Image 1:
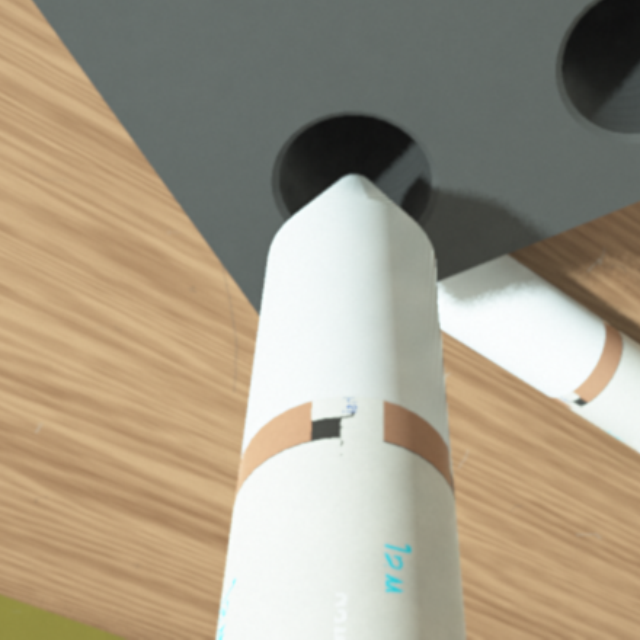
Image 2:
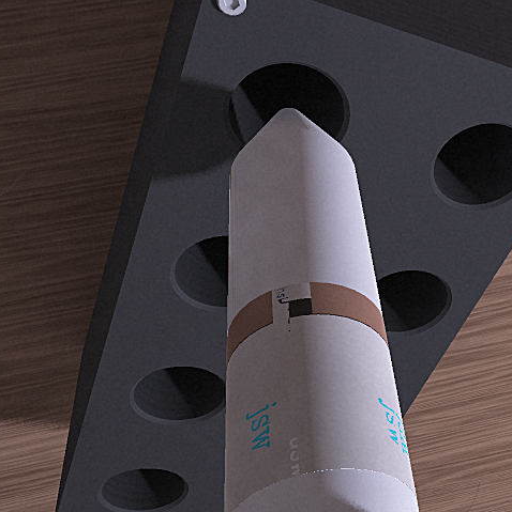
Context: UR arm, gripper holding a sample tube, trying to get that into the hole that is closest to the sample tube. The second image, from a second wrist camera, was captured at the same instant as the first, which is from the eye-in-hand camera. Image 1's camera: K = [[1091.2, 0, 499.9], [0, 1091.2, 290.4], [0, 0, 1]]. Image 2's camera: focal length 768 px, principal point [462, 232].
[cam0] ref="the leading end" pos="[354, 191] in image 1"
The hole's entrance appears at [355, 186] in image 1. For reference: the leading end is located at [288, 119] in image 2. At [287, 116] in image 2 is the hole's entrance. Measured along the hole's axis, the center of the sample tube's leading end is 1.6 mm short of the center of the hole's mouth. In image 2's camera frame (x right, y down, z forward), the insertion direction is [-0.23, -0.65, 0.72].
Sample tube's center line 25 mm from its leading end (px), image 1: [352, 273]
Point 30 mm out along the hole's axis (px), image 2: [296, 194]
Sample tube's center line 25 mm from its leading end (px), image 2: [294, 183]
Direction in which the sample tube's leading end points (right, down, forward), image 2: [-0.21, -0.65, 0.73]
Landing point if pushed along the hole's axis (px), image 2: [288, 116]
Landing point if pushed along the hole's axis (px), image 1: [354, 186]
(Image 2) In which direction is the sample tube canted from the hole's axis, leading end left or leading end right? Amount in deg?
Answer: 0.9° right
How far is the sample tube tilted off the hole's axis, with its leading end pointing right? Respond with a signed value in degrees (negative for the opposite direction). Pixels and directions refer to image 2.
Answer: 0.9
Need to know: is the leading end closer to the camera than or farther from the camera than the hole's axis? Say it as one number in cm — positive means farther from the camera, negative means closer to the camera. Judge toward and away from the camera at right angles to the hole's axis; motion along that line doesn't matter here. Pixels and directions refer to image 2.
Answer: -0.01
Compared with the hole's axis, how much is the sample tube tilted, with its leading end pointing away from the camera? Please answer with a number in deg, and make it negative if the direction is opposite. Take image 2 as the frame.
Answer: 0.3
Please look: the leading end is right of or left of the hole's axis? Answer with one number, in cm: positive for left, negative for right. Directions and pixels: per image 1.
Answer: 0.02
